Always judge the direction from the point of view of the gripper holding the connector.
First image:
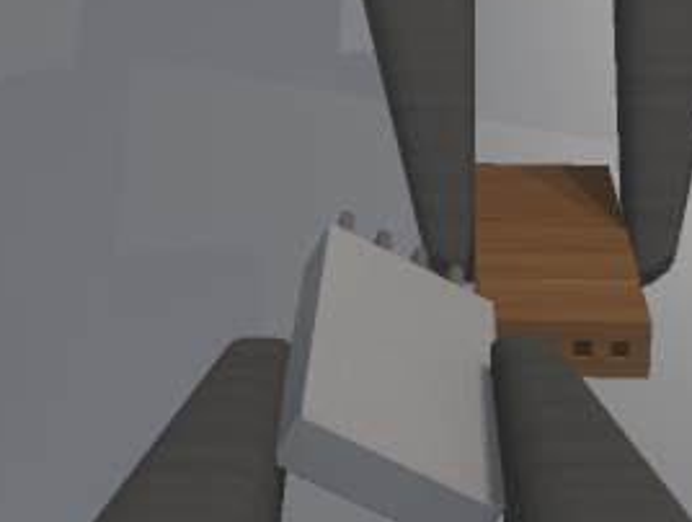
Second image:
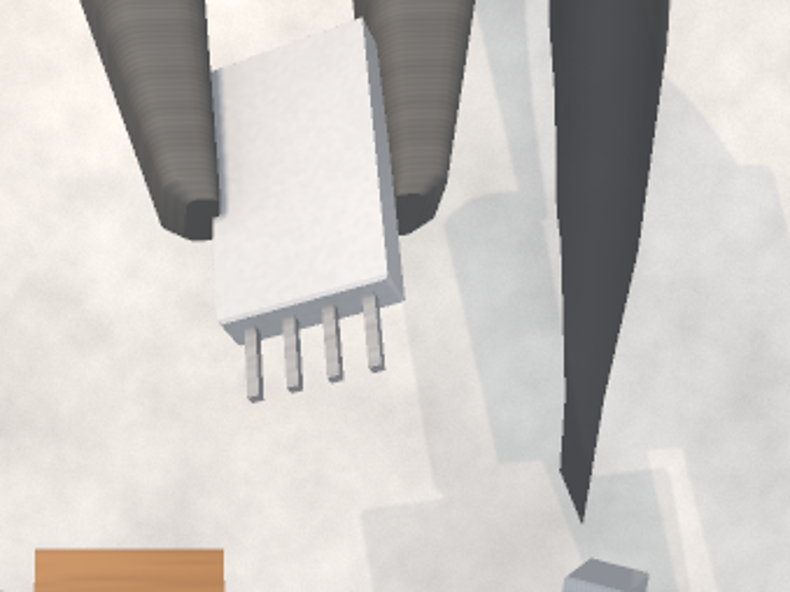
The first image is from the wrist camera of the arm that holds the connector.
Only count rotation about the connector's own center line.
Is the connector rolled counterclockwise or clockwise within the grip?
clockwise
